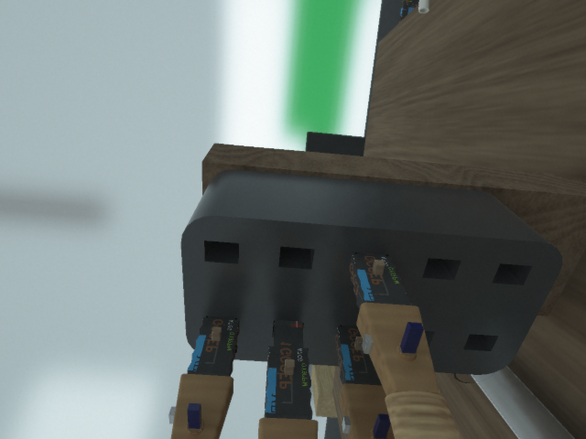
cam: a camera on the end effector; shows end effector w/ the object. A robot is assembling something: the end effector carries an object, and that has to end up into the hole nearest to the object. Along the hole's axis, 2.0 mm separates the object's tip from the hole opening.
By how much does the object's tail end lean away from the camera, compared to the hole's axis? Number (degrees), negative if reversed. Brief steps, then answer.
Tip at [287, 327]
30 mm back along its center line: [287, 405]
If it were straight, that would be at [286, 404]
The difference has a component of 1.2 px farther from the camera
At about 2.29 px/mm, that's 1.2 / 2.29 = 0.5 mm
Its tail end leans asin(0.5 / 30) = 1° that way, so its tip points closer to the camera
Answer: 1

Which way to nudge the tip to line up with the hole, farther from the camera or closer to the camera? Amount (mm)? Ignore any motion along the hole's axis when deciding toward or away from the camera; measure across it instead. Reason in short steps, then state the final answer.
Tip at [287, 327], hole at [287, 329]
Gap along the axis ≈ 2.0 mm
Pushed straight in, it lands at [287, 323]
Its miss has a component of 6.7 px closer to the camera
Scale that way ≈ 2.06 px/mm
Offset = 6.7 / 2.06 = 3.3 mm
Answer: 3.3 mm farther

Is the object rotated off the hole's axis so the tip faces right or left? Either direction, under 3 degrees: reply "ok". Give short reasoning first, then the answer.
Tip at [287, 327]
30 mm back along its center line: [287, 405]
If it were straight, that would be at [286, 404]
The difference has a component of 1.0 px right
At about 3.54 px/mm, that's 1.0 / 3.54 = 0.3 mm
Its tail end leans asin(0.3 / 30) = 1° that way, so its tip points left
Answer: ok
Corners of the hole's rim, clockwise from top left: [273, 320], [304, 322], [301, 338], [272, 336]
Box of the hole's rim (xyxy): [272, 320, 304, 338]
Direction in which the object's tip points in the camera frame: [-0.01, -0.48, 0.88]
